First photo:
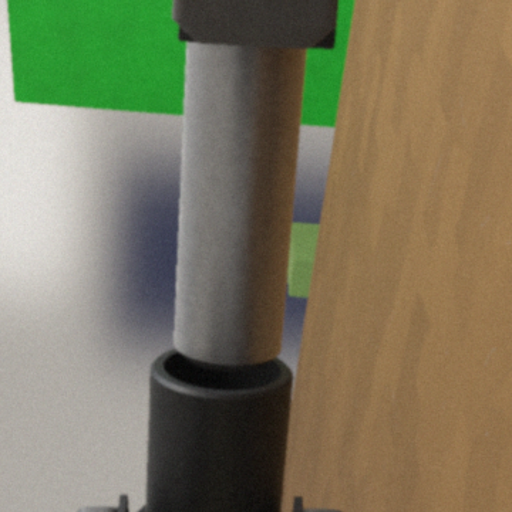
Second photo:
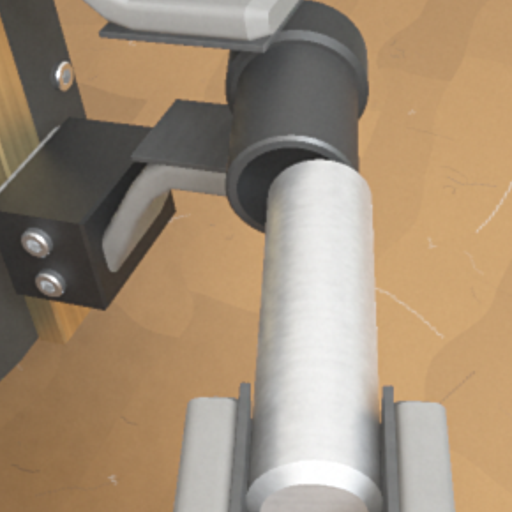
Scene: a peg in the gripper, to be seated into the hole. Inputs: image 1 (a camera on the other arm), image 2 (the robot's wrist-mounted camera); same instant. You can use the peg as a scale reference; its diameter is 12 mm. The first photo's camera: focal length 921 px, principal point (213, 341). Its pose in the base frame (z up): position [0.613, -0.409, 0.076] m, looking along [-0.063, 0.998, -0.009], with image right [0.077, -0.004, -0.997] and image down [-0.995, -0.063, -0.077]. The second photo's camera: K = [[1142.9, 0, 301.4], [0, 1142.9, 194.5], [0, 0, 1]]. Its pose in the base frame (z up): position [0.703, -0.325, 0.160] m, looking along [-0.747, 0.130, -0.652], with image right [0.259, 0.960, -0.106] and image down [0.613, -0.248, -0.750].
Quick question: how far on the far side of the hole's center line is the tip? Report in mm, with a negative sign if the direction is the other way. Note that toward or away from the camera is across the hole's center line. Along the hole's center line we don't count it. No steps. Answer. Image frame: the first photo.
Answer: +3.2
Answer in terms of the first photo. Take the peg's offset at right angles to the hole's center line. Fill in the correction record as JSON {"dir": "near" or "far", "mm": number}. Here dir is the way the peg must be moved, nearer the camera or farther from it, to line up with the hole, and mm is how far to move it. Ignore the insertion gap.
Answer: {"dir": "near", "mm": 3.2}
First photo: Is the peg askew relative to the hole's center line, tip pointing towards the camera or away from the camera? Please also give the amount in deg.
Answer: 0°
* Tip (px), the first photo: (227, 355)
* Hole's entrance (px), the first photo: (222, 367)
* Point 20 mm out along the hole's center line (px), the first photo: (233, 185)
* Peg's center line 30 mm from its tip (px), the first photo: (244, 80)
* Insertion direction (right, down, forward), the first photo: [-0.05, 0.94, 0.34]
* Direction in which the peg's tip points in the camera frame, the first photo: [-0.05, 0.94, 0.34]
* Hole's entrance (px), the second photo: (292, 191)
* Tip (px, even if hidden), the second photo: (319, 193)
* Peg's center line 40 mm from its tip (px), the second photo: (314, 481)
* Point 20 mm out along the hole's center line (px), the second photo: (286, 315)
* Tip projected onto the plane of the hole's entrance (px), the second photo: (319, 193)
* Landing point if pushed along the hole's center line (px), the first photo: (226, 357)
